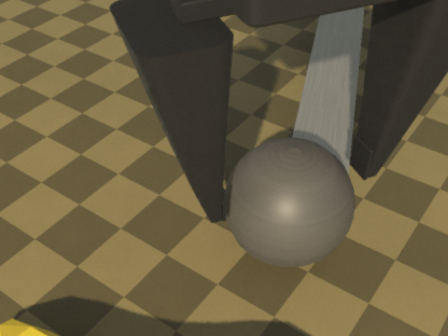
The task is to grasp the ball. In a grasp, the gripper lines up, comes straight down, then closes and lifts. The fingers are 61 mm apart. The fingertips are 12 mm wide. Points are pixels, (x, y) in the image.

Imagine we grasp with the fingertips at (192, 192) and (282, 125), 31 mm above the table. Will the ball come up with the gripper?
No
